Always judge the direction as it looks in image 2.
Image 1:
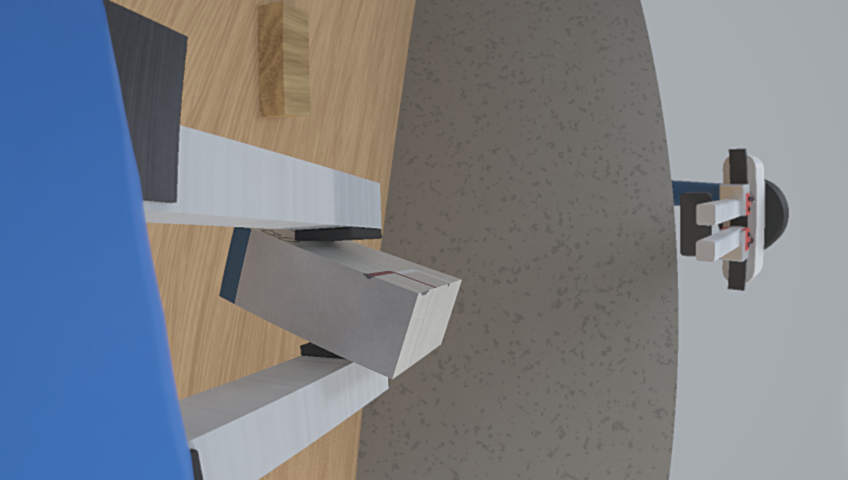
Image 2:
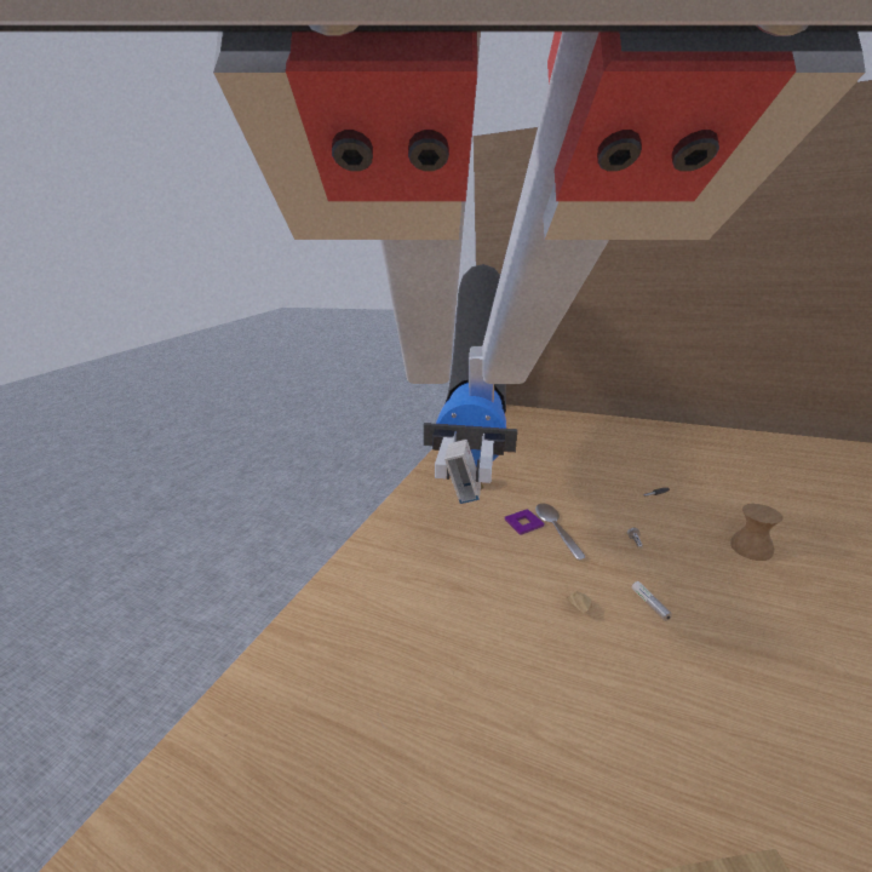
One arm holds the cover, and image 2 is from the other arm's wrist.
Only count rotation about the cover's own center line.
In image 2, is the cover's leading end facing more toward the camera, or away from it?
Toward
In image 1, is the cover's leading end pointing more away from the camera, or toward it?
Away
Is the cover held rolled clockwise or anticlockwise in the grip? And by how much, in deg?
20 deg anticlockwise
